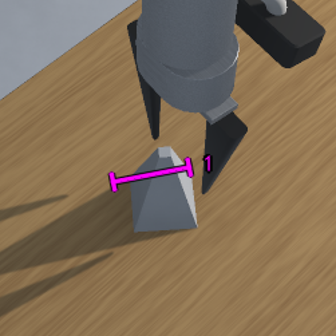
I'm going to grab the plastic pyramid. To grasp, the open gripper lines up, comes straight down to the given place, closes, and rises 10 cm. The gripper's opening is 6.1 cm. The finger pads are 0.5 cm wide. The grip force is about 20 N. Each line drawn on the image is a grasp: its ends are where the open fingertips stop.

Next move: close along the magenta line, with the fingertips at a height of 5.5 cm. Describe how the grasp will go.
It's held firmly, and lifts cleanly.
